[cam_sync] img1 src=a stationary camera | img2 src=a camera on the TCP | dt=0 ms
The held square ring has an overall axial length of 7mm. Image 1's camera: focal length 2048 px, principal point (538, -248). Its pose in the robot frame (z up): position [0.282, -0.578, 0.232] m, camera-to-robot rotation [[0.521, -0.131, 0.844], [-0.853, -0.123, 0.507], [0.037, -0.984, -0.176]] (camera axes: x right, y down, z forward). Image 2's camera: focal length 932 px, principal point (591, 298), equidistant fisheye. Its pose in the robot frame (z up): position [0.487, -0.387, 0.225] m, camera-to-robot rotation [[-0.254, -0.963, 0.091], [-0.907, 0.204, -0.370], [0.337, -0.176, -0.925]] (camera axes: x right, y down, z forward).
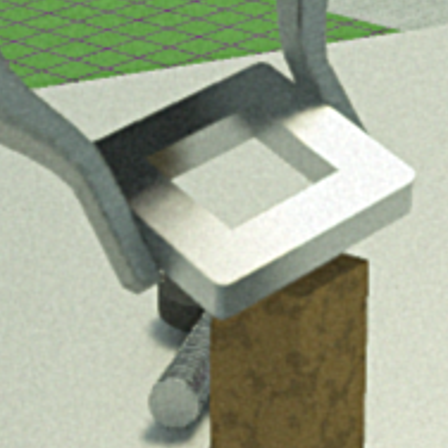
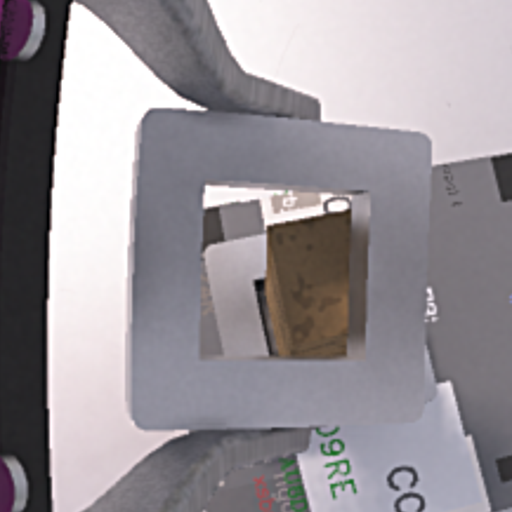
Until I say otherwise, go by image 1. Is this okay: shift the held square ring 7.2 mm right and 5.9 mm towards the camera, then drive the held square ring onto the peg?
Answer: No. Swing the held square ring's top 18 degrees away from the camera, pivoting on its leading end. Turn it 12 degrees counterclockwise, as seen from its top. Then make that move, and push it straight on.
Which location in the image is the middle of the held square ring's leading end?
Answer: (243, 199)
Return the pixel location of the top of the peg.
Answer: (290, 264)
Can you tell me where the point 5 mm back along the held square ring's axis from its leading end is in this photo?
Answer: (243, 174)
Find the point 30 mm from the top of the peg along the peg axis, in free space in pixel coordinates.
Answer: (294, 73)
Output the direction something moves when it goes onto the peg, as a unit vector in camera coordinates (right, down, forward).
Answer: [-0.04, 0.98, 0.18]
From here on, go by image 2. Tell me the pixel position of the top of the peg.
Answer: (338, 272)
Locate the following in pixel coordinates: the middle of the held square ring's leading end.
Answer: (271, 273)
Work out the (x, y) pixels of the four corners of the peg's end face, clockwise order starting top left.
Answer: (266, 225), (384, 202), (412, 319), (292, 345)
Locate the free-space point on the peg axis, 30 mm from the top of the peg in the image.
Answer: (361, 213)
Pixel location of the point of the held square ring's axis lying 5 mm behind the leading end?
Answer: (282, 272)
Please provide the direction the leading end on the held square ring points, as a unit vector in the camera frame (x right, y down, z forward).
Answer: [-0.57, -0.02, 0.82]
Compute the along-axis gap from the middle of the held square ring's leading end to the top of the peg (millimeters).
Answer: 7.9 mm
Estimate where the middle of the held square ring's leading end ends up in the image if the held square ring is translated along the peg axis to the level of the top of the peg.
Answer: (271, 285)
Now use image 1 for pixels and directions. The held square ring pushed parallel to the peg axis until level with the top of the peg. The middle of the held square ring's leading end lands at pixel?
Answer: (242, 249)
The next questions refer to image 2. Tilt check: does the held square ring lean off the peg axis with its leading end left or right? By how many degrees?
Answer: Left, 15 degrees
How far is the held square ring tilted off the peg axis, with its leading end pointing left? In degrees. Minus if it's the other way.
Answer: 15
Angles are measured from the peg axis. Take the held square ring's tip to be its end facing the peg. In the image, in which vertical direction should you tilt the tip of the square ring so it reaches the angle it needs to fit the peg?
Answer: Down
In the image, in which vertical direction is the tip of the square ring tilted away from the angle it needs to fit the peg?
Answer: Up
